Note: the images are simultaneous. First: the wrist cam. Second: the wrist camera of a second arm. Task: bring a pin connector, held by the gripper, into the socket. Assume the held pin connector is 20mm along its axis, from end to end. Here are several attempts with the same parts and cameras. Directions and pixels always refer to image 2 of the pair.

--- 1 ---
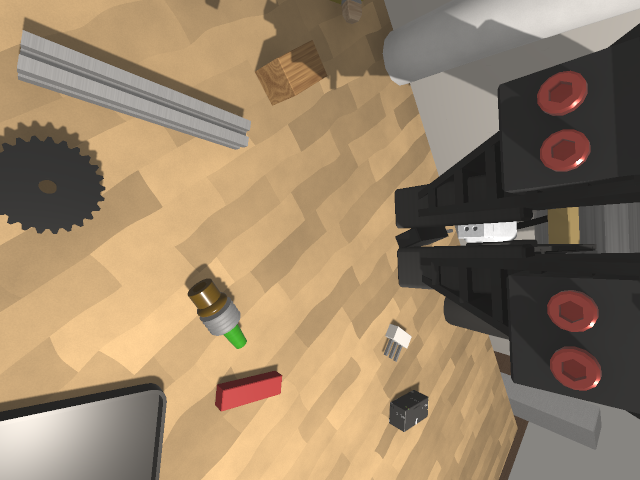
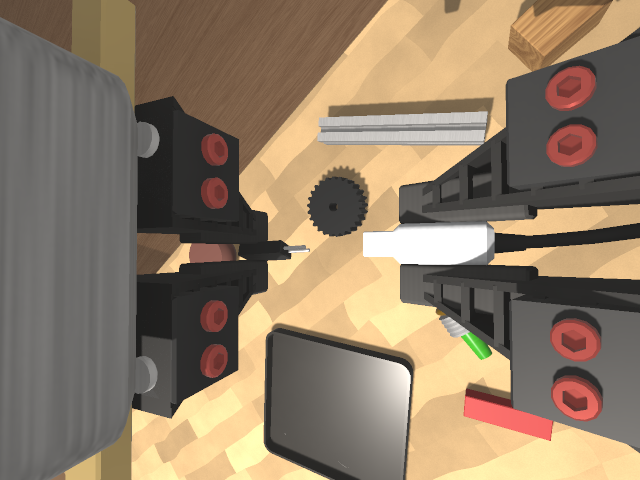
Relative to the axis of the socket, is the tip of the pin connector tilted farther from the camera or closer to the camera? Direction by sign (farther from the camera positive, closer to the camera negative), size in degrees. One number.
-1
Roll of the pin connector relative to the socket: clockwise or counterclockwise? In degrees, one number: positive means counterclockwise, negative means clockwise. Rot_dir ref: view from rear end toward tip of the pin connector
20
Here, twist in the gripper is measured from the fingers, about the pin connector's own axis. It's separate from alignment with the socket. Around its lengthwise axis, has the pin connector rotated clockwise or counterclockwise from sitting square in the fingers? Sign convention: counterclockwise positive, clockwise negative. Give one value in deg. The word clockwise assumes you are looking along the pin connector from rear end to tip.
19
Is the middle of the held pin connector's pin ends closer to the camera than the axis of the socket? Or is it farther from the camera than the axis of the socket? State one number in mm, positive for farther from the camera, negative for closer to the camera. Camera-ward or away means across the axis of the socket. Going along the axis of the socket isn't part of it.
0.0
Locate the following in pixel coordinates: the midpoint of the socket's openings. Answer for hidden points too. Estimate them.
(367, 244)
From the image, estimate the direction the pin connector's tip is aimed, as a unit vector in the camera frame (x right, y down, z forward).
[0.91, -0.07, -0.41]

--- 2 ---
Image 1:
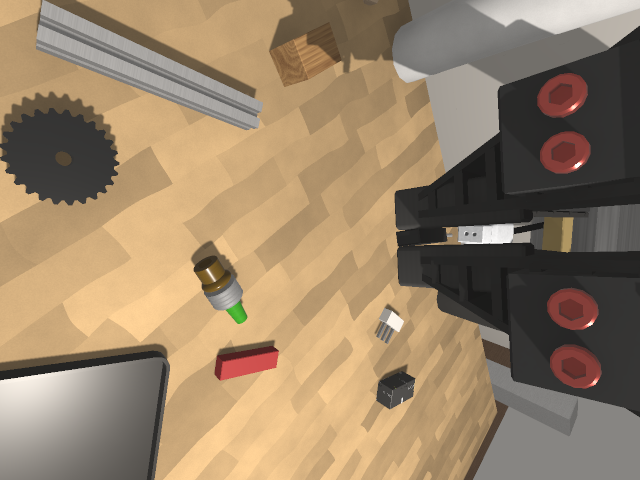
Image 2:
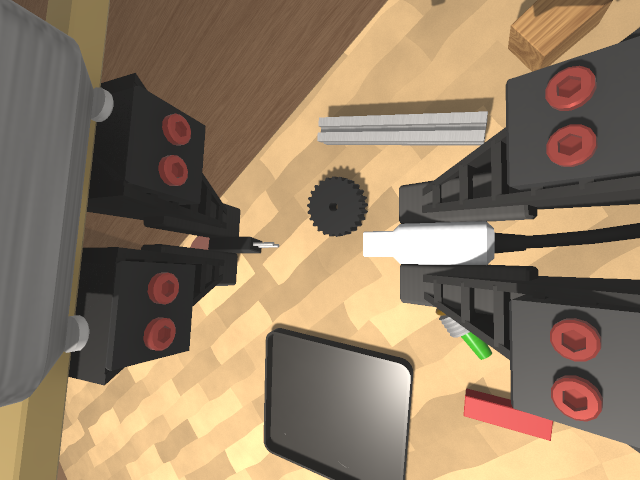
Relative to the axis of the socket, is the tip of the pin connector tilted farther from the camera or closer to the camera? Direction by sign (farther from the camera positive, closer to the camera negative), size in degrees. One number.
0
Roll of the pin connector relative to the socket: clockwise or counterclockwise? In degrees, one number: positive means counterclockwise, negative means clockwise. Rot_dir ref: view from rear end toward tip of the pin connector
11
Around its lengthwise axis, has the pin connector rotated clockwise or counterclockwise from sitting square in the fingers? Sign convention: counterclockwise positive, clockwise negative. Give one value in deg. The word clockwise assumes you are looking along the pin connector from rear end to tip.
5
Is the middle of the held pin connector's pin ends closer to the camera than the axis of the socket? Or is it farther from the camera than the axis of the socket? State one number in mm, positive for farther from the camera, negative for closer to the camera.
-2.9
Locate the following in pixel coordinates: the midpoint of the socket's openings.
(367, 244)
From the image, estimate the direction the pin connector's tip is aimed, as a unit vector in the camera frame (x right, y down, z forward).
[0.92, -0.01, -0.39]

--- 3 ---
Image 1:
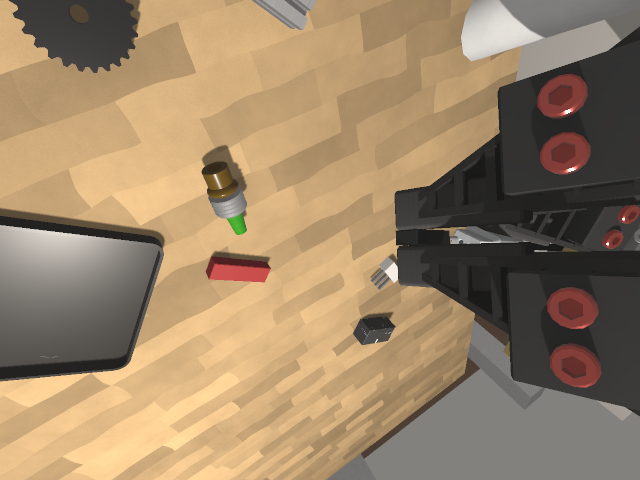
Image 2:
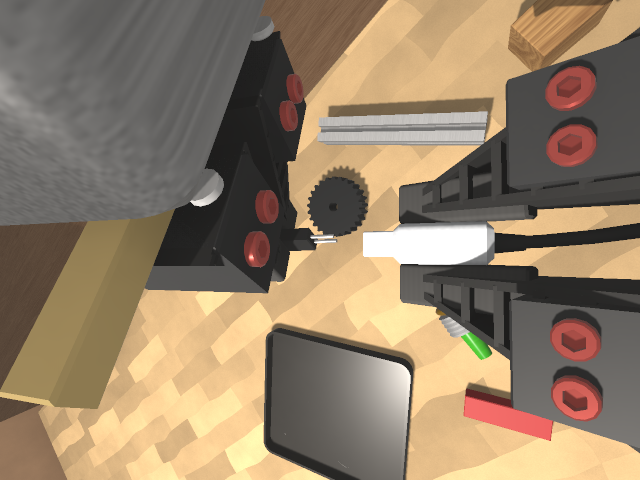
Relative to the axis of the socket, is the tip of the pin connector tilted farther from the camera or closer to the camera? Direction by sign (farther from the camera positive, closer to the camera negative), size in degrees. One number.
0
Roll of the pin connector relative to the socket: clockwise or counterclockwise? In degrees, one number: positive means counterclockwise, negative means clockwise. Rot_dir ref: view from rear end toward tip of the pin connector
28
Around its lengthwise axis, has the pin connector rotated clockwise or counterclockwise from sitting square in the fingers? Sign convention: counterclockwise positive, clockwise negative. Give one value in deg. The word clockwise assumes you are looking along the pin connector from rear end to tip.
0
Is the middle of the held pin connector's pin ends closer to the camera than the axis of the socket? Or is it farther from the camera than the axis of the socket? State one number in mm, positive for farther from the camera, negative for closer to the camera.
0.0
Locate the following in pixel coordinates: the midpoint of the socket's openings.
(367, 244)
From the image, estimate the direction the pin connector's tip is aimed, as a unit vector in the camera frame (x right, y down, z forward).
[0.92, -0.03, -0.40]

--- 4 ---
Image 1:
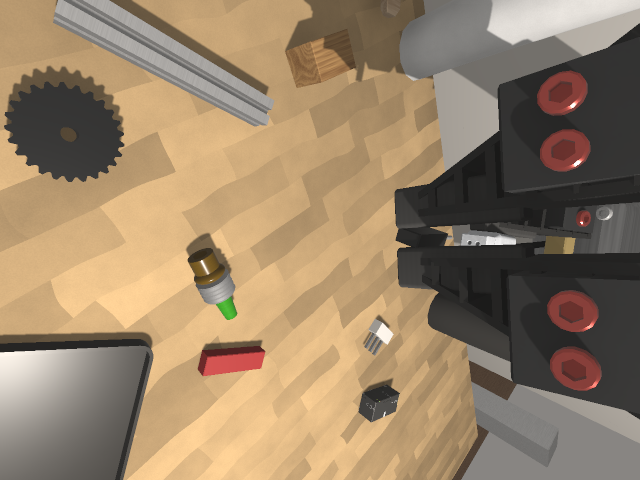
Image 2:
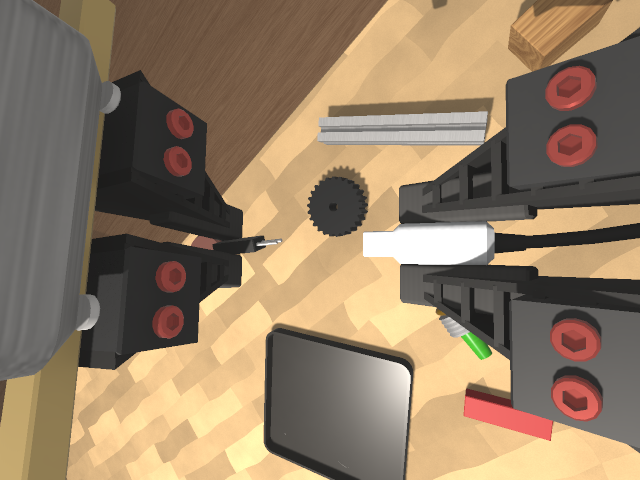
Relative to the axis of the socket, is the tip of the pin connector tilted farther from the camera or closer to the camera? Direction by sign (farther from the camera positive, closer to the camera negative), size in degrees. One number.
0
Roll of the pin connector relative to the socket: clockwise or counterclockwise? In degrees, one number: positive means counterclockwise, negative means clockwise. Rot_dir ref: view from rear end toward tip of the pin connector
-12
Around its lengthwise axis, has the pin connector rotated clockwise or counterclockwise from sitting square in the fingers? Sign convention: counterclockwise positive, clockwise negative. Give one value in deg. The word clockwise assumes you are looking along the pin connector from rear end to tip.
-21
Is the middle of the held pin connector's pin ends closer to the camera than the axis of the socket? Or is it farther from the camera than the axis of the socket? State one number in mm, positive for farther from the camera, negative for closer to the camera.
-1.4
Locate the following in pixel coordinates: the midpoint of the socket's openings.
(367, 244)
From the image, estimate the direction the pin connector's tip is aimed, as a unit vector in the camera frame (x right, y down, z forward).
[0.91, -0.10, -0.40]

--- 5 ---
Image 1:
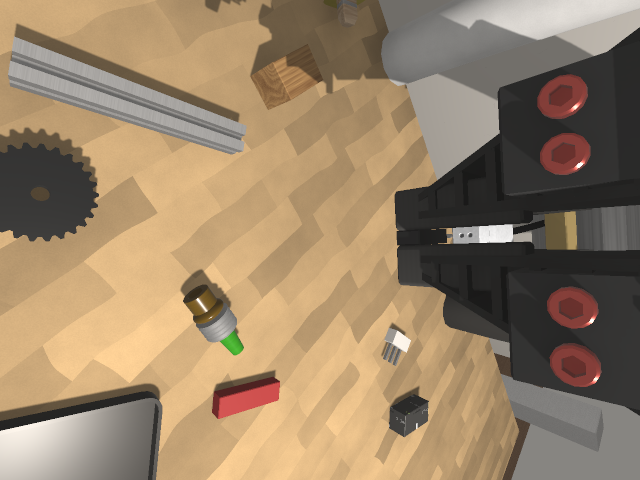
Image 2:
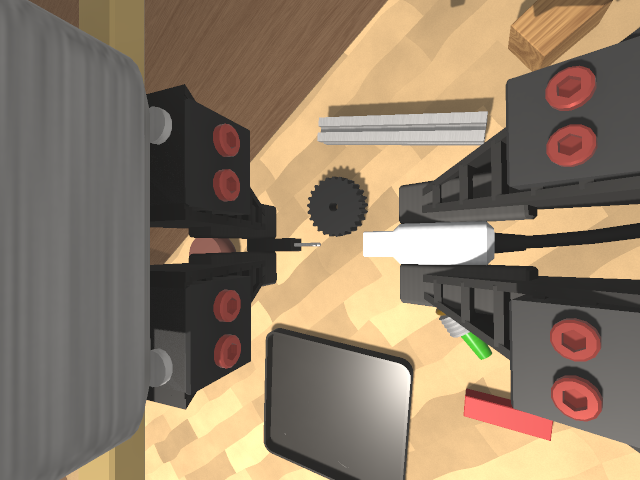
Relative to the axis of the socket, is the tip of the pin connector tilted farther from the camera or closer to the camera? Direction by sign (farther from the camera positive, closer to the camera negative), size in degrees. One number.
0
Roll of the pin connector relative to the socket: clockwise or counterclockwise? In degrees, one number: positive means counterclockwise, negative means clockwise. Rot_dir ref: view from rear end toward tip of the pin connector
0
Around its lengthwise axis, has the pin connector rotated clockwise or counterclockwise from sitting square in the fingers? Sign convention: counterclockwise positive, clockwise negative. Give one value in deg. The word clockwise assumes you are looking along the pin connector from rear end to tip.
0
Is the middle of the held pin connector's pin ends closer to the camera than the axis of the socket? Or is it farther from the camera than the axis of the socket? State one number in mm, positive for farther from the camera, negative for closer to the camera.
0.0
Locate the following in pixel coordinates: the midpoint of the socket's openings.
(367, 244)
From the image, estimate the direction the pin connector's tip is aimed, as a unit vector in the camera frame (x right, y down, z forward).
[0.92, -0.01, -0.39]

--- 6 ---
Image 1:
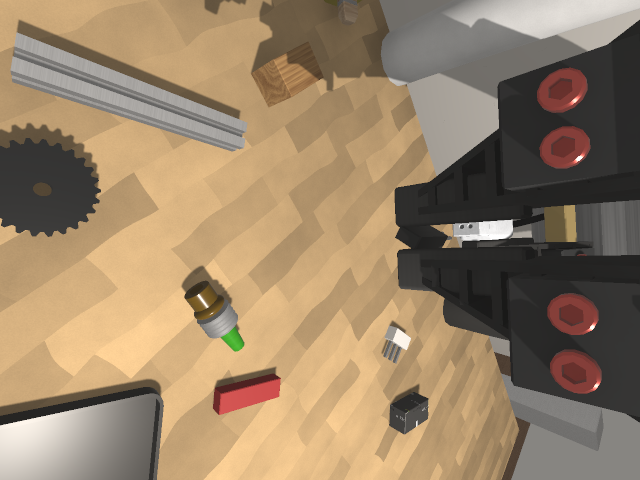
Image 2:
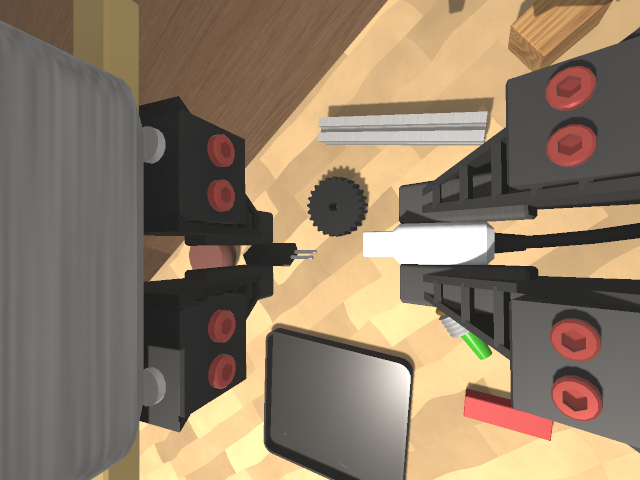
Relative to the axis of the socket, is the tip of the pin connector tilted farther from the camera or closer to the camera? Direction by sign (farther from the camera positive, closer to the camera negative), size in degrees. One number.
0
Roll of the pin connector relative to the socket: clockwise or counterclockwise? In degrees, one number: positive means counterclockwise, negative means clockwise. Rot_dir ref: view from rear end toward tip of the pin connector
-32
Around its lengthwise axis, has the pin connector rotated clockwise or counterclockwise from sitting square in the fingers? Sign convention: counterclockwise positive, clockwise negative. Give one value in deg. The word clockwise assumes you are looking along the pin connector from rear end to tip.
-32
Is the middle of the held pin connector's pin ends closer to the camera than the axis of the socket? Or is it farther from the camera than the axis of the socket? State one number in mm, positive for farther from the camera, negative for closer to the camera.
-0.2
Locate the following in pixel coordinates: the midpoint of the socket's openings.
(367, 244)
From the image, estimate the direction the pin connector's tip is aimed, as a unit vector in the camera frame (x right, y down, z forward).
[0.92, -0.01, -0.39]
